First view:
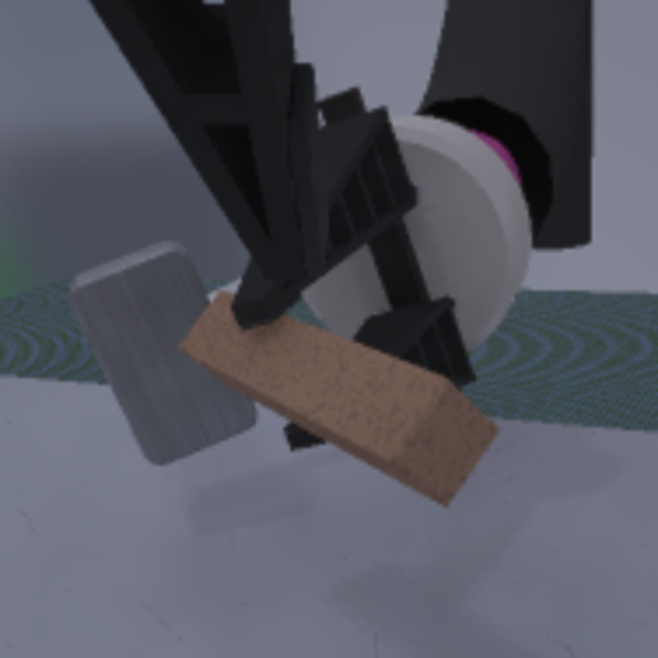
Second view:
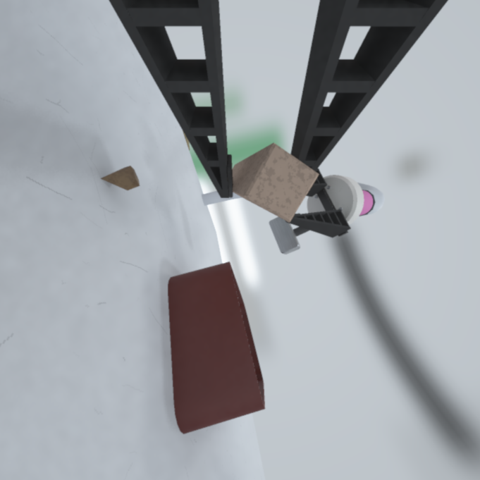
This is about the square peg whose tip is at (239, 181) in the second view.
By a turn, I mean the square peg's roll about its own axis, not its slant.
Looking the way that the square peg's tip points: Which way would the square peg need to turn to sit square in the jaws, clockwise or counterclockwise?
counterclockwise
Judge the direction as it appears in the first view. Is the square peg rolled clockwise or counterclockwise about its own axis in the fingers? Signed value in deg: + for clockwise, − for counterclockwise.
-30
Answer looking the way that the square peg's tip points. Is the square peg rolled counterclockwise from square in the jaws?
no
